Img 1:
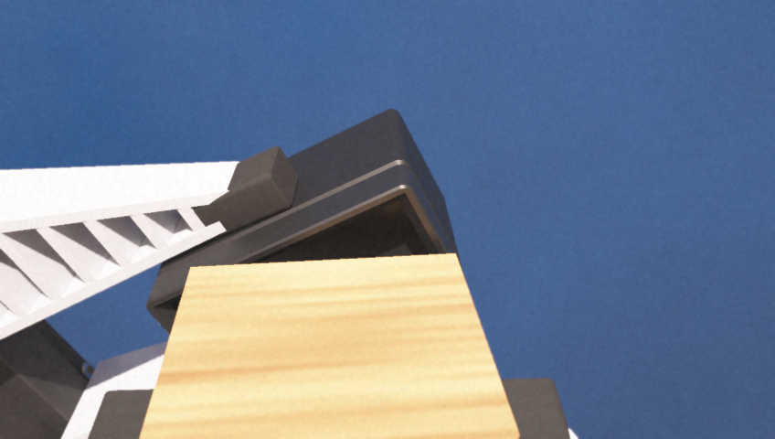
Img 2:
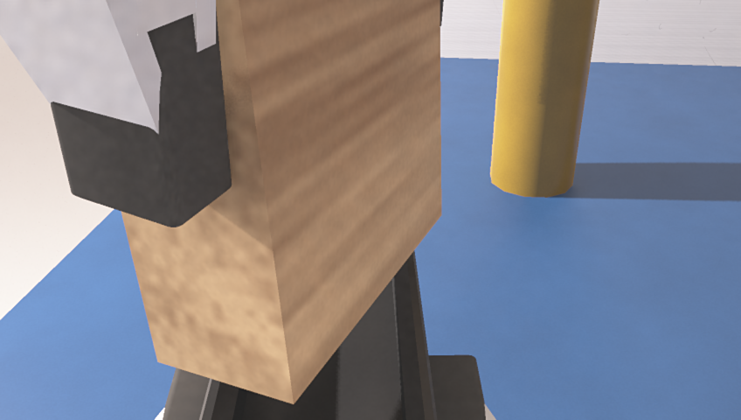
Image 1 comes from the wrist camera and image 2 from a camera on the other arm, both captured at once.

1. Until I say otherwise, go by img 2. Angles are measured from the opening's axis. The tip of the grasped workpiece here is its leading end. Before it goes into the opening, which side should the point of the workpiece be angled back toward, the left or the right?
It should be angled back toward the left.
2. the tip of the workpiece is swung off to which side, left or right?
right
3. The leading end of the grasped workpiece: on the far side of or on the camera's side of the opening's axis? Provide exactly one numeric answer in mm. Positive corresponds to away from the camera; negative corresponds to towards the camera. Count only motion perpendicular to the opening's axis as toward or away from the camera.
4.4
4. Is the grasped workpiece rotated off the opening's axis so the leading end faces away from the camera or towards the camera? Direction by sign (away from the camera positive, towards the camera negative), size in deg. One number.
-4
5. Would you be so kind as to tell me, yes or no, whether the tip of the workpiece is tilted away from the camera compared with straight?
No
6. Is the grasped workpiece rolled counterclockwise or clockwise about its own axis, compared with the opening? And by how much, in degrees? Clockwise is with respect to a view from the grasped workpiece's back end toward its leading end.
Clockwise, 26°
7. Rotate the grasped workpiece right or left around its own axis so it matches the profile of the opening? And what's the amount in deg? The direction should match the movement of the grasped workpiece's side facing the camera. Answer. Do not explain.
Right, 26°
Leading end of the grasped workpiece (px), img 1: (327,303)
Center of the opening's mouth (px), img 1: (308,299)
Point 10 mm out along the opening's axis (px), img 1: (305,335)
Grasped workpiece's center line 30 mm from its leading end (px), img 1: (330,421)
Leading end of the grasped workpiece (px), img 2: (322,278)
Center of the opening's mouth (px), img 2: (324,322)
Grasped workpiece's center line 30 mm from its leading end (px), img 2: (300,68)
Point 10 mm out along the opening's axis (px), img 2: (321,262)
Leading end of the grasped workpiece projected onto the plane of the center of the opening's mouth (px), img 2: (323,302)
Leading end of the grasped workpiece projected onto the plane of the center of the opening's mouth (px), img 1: (327,289)
